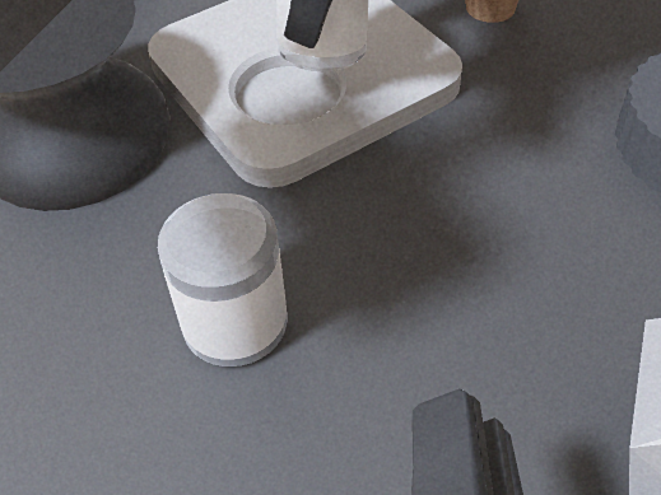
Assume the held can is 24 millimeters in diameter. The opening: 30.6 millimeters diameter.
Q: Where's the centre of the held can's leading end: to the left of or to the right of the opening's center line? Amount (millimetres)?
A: 10.0 mm right
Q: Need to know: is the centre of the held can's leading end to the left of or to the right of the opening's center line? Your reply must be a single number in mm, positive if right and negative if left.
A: 10.0
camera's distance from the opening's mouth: 23.5 cm
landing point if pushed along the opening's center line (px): (322, 85)
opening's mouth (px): (287, 83)
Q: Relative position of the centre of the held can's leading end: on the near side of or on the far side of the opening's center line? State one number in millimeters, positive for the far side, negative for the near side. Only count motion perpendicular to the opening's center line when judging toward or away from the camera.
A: -1.5
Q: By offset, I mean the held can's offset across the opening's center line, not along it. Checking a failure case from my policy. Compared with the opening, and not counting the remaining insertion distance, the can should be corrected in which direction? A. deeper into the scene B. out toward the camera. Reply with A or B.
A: A
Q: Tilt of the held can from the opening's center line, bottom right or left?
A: left
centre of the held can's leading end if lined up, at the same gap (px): (284, 54)
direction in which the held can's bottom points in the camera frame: [-0.02, 0.82, 0.57]
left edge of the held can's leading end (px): (285, 55)
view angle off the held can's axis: 65°
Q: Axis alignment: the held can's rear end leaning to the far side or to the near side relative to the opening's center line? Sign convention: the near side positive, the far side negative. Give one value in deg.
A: -13
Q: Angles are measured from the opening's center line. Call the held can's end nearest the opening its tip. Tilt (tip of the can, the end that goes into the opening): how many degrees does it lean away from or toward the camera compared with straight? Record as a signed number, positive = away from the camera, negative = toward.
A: -13°
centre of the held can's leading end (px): (321, 55)
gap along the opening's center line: 10.7 mm
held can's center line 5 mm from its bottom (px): (321, 38)
